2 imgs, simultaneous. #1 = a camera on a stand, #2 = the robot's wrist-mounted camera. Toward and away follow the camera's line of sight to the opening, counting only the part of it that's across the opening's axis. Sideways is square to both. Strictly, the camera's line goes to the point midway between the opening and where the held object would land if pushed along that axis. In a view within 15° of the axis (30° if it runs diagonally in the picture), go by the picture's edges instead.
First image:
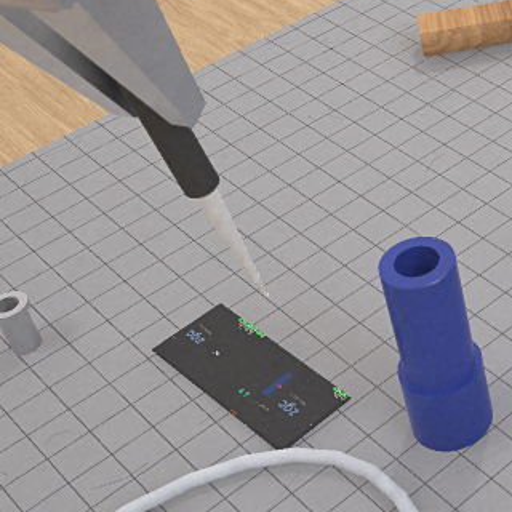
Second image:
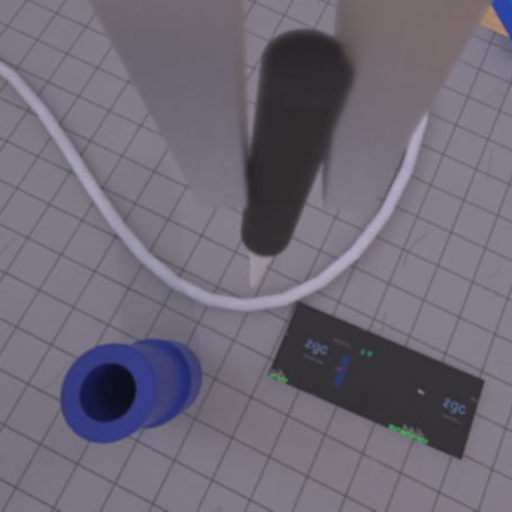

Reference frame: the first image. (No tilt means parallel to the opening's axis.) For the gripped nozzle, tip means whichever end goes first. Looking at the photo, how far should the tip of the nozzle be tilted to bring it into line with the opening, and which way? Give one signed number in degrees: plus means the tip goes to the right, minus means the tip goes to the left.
-8°
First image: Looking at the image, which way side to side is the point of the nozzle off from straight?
Right
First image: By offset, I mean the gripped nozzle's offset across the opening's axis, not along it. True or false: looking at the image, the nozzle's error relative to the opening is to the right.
False
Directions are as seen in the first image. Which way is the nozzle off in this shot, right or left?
It's off to the left.
